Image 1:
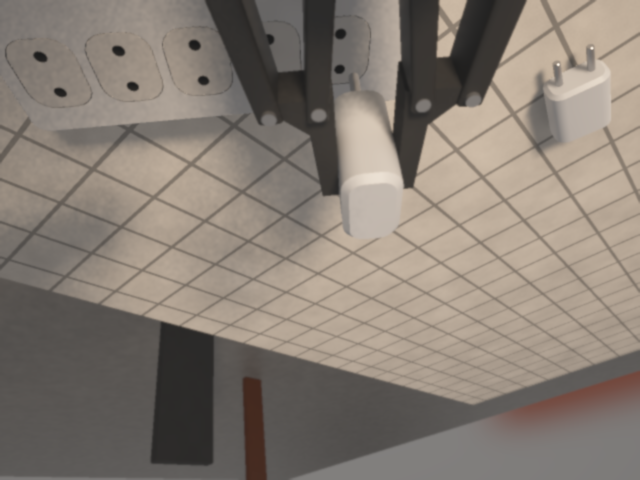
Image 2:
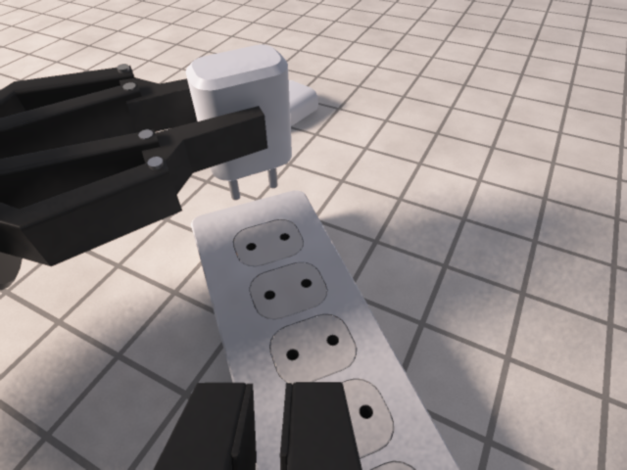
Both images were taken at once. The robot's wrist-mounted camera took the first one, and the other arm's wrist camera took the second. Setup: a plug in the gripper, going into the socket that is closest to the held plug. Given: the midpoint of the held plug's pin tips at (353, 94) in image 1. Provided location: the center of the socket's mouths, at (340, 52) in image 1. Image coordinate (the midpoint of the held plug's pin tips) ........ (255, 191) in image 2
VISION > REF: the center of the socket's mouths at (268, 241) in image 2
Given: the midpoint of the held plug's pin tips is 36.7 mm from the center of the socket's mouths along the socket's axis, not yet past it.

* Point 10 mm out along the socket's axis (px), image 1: (343, 64)
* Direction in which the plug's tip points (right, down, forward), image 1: [-0.07, -0.81, 0.58]
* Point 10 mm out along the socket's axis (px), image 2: (266, 229)
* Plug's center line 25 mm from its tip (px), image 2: (249, 151)
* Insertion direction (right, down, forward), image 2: [0.02, 0.68, 0.73]
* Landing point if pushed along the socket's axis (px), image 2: (263, 242)
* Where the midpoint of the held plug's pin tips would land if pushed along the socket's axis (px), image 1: (340, 47)
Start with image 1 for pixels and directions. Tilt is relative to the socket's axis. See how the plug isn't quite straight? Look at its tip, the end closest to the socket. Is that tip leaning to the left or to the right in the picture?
Right
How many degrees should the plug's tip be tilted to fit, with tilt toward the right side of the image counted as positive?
-4°
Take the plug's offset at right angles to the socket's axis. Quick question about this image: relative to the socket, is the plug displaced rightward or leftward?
It's displaced rightward.
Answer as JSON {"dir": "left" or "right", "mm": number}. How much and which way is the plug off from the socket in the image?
{"dir": "right", "mm": 0.8}
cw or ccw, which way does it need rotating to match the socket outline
cw
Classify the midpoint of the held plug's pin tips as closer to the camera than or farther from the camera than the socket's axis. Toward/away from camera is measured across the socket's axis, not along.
Closer
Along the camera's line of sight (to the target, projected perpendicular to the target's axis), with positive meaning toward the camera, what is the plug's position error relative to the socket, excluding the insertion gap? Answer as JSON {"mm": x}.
{"mm": 2.6}
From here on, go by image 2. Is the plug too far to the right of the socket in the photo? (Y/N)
N
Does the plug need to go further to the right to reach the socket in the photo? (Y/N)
Y
